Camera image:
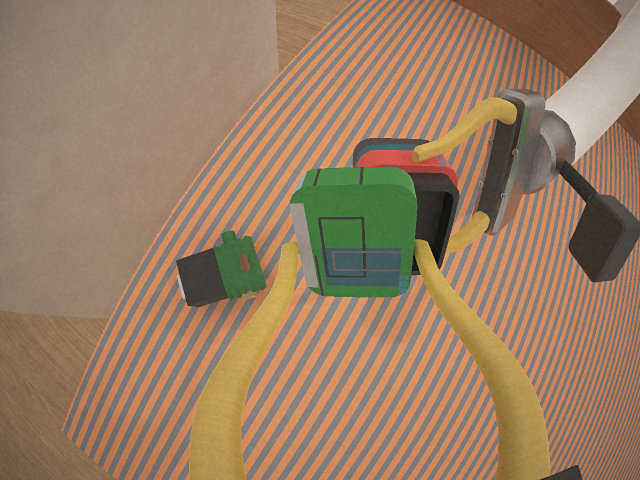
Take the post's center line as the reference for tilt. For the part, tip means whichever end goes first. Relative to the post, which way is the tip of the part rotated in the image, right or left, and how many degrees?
Right, 8 degrees
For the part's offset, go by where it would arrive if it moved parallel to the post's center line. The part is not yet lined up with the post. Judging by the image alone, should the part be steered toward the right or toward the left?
Toward the right
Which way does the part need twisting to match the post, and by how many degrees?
Clockwise, 5°
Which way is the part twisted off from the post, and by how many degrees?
Counterclockwise, 5°
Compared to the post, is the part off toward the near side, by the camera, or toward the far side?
Toward the near side, 14.0 mm.
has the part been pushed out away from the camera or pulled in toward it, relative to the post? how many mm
pulled in toward the camera, 14.0 mm
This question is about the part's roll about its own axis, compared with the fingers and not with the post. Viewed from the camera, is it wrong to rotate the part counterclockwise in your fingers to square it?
Yes
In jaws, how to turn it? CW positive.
+5°
